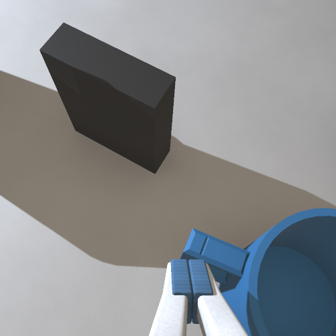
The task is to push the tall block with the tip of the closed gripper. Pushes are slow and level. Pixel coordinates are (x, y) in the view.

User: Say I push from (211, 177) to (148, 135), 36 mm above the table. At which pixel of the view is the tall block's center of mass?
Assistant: (115, 108)

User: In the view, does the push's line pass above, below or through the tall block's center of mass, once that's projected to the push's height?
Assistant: Through it

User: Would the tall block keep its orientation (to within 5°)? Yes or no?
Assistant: Yes
